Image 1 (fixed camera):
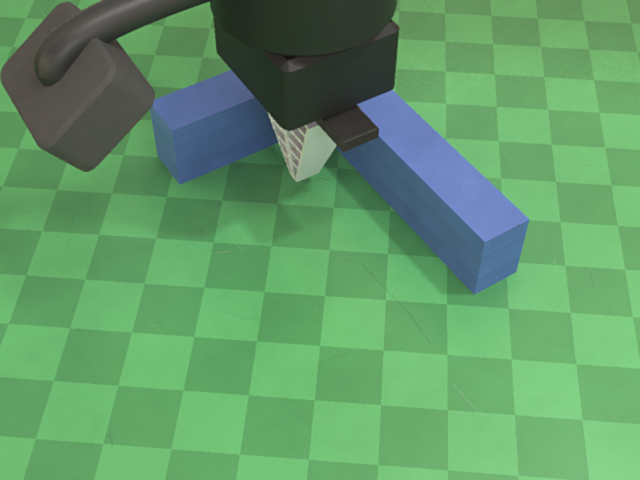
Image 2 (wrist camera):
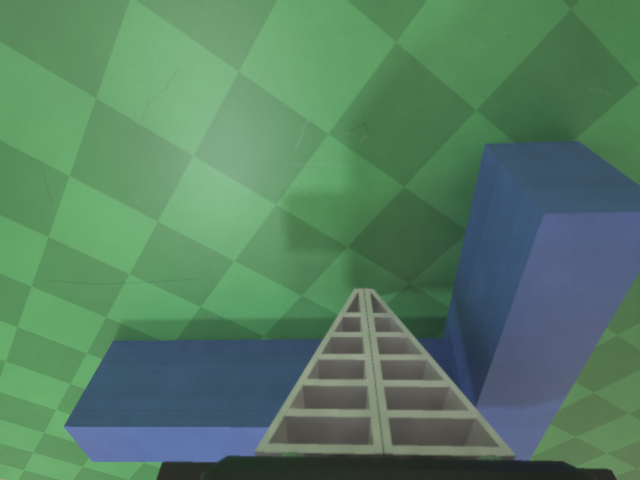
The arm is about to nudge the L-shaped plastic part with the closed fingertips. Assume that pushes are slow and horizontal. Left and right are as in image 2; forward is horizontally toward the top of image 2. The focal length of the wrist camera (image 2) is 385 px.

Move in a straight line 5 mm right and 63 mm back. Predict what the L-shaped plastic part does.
It slides along with almost no turn.
